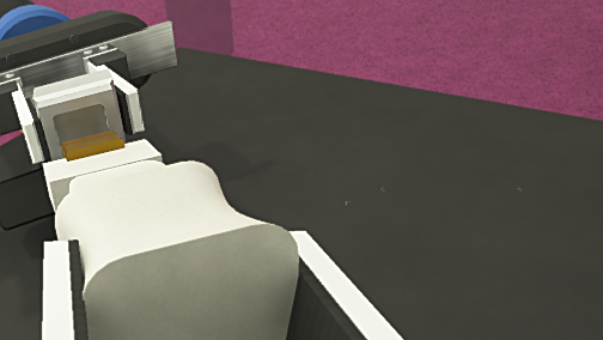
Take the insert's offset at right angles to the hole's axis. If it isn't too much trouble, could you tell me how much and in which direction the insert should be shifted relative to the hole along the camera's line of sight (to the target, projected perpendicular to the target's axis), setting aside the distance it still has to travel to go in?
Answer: 2 mm toward the camera
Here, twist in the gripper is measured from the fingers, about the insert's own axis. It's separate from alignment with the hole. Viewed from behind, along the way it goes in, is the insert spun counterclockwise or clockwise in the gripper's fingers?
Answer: counterclockwise
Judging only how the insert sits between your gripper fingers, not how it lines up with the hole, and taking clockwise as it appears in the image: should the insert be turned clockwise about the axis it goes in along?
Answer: Yes
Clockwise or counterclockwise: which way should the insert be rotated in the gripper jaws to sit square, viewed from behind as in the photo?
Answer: Clockwise
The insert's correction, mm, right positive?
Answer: -1 mm
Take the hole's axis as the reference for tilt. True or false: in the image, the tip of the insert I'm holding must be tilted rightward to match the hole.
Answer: True
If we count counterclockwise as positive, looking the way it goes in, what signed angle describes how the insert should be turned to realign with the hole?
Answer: 4°
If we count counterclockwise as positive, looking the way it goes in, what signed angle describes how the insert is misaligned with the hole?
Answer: -4°
